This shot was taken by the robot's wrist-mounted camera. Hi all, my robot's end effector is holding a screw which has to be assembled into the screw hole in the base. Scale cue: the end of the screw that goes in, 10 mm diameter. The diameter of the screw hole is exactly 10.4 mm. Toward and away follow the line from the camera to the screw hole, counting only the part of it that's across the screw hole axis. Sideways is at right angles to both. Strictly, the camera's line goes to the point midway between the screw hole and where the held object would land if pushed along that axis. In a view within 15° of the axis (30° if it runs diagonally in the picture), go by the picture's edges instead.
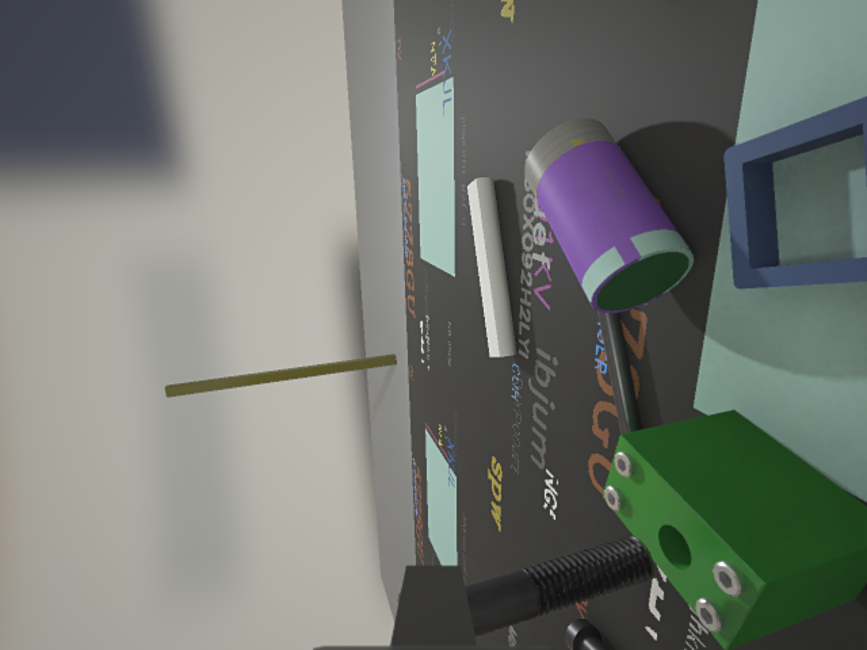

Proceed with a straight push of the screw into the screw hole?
Yes. It's lined up and straight, so slide it straight in.
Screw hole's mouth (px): [674, 546]
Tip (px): [640, 557]
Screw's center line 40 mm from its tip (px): [485, 605]
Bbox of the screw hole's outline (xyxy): [658, 524, 691, 570]
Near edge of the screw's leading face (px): [651, 554]
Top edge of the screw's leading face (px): [630, 536]
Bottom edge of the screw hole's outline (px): [685, 569]
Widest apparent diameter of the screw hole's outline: 50 px
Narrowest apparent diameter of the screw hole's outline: 26 px
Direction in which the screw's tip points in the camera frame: [0.95, -0.12, 0.30]
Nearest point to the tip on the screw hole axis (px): [640, 557]
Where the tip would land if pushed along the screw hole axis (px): [674, 547]
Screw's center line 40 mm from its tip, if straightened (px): [485, 606]
